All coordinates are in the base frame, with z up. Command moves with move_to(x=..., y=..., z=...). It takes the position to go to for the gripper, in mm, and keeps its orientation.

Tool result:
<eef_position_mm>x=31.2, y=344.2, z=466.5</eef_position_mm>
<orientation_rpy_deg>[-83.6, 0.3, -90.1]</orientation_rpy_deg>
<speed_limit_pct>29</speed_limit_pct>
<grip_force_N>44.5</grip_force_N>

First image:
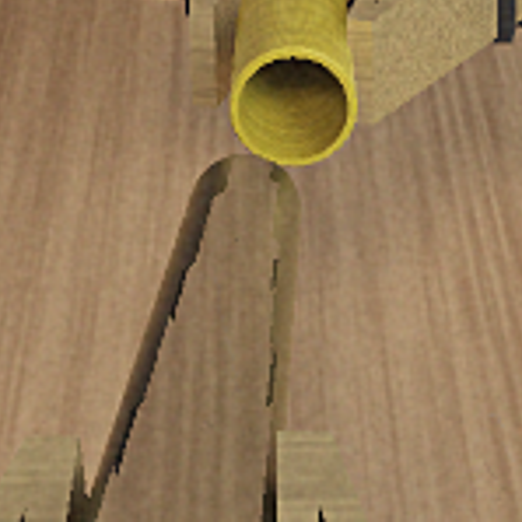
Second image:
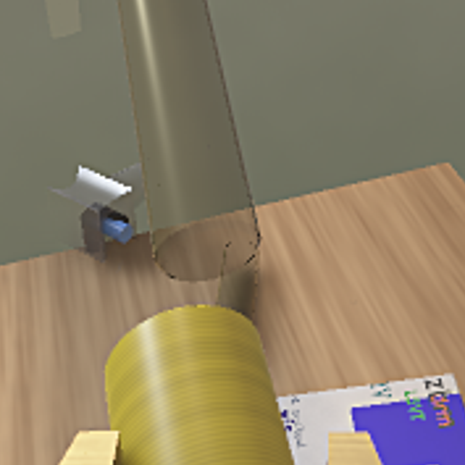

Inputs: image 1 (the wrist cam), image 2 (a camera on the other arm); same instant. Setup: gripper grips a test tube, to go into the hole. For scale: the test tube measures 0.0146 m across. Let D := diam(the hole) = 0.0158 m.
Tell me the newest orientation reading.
[-83.6, 0.3, -90.1]
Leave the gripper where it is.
move_to(x=31.2, y=344.2, z=466.5)
